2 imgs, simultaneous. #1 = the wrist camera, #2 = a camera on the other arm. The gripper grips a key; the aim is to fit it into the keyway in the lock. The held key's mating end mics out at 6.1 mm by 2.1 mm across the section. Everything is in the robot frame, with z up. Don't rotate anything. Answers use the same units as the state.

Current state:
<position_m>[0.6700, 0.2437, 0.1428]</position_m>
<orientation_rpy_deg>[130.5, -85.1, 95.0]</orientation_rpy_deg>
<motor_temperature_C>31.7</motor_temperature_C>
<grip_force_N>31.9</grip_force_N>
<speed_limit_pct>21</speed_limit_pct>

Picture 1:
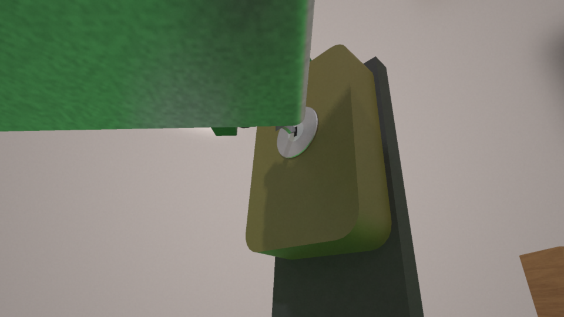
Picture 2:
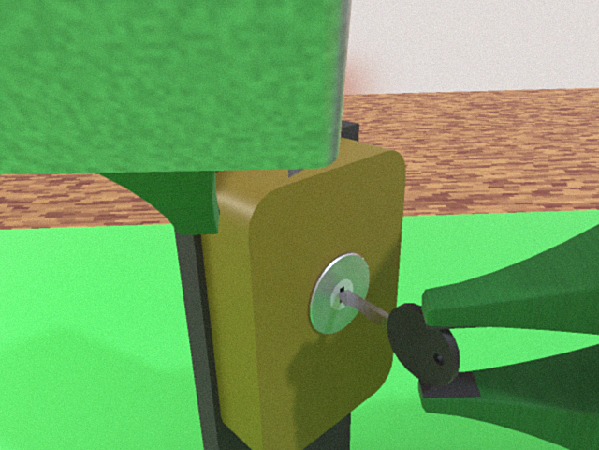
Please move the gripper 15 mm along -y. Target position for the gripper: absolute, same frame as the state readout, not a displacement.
[0.6700, 0.2287, 0.1428]
